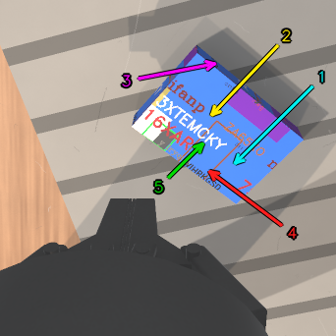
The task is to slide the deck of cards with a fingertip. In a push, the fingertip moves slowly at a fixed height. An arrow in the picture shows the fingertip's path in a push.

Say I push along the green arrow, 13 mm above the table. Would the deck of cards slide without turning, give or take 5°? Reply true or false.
true
